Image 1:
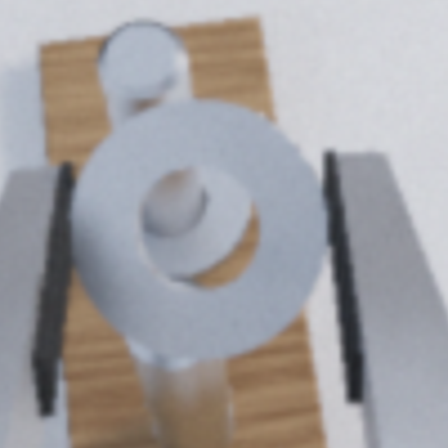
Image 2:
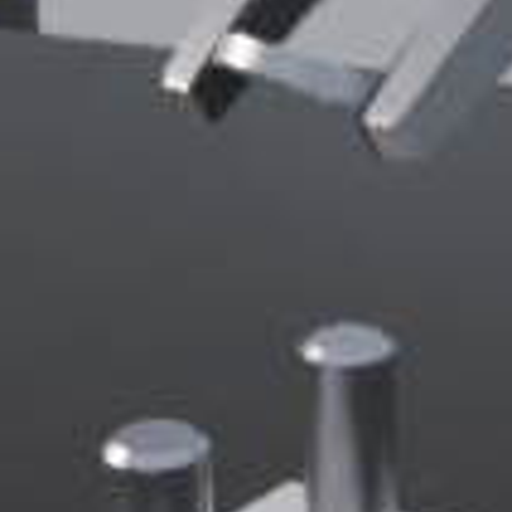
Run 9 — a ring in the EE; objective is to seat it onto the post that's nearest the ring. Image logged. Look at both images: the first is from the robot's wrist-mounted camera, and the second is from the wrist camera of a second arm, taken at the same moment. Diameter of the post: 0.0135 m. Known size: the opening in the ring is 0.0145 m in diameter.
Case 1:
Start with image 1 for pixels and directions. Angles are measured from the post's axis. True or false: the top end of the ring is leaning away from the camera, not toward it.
False
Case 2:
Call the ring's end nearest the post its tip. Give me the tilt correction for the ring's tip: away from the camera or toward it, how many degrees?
Toward the camera, 24°
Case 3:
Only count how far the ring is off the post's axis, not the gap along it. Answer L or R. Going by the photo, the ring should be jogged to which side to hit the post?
L
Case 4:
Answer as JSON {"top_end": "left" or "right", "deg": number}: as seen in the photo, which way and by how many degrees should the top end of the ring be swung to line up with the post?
{"top_end": "right", "deg": 8}
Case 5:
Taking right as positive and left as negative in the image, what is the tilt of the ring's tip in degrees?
8°
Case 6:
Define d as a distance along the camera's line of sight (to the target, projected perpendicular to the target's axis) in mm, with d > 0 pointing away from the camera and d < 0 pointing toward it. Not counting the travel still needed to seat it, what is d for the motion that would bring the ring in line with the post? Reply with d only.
1
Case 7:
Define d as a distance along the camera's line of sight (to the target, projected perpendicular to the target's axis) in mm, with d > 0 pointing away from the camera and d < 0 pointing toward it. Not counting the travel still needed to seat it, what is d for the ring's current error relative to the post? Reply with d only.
-1
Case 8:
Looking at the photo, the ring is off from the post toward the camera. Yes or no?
Yes
